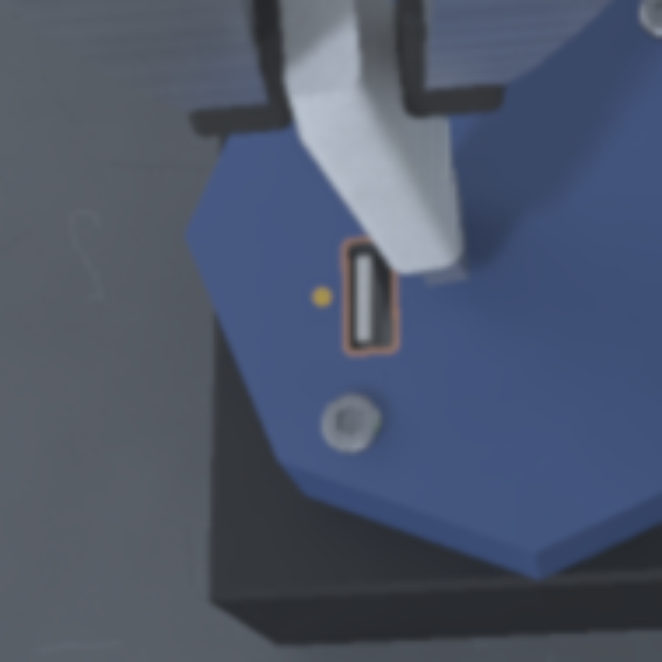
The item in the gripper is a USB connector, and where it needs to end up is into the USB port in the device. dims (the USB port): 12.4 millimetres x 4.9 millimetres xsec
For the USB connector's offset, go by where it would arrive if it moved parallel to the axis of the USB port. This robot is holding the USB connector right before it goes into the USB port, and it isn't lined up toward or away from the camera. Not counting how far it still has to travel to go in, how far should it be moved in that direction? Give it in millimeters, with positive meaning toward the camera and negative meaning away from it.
+3.4 mm

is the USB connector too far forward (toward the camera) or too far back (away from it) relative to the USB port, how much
too far back, 3.4 mm

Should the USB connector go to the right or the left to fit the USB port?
It should go to the left.

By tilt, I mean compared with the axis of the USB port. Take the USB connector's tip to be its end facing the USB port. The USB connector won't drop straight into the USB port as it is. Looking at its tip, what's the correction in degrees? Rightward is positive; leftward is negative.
-7°

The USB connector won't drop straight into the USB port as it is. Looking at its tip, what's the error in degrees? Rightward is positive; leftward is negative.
+7°

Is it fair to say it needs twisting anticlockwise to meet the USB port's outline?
No
